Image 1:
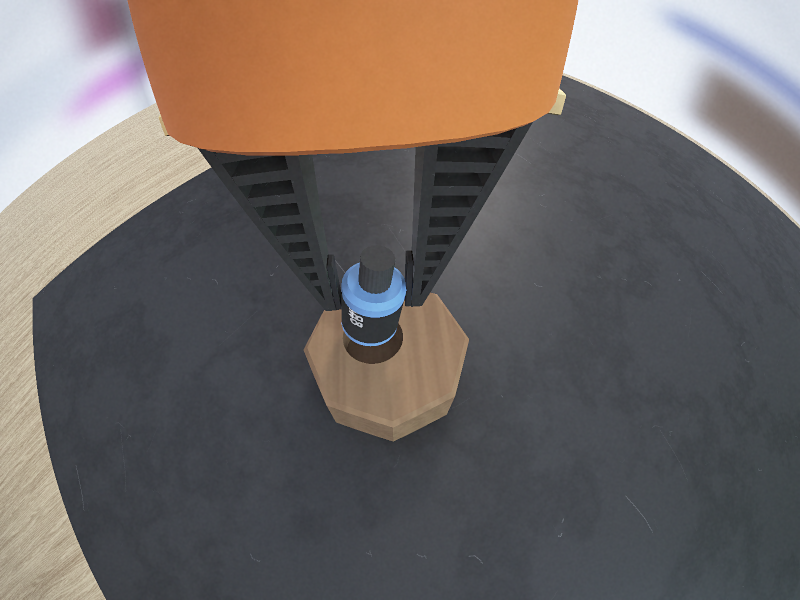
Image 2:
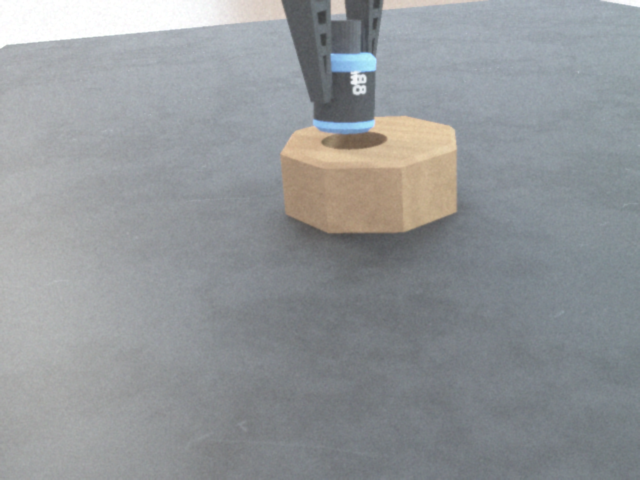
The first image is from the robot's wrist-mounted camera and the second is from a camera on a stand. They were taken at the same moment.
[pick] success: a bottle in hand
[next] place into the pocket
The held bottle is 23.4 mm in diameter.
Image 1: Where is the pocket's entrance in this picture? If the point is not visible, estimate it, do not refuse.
[372, 336]
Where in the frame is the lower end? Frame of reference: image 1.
[369, 324]
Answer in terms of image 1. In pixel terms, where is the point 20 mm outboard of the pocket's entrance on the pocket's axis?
[370, 309]
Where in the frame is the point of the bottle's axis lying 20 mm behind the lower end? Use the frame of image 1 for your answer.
[372, 295]
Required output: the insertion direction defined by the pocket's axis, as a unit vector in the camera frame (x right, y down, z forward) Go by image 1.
[-0.01, 0.59, 0.81]
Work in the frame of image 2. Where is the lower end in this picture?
[343, 129]
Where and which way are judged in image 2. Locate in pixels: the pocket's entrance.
[354, 140]
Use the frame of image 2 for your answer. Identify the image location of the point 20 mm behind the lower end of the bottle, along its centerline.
[344, 77]
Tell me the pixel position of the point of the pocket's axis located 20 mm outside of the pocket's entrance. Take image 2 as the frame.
[351, 88]
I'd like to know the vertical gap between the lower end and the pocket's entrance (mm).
4.1
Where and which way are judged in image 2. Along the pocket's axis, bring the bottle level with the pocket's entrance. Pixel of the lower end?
[344, 140]
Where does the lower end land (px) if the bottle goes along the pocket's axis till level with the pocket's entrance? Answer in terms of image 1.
[369, 329]
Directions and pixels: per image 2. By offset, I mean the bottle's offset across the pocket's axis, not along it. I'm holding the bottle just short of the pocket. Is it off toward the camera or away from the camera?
It's off away from the camera.
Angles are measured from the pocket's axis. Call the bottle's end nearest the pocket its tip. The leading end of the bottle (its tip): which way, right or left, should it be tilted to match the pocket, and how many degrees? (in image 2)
Right, 4°
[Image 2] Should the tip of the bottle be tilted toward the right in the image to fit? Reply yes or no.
yes
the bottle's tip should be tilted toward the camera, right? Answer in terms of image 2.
no
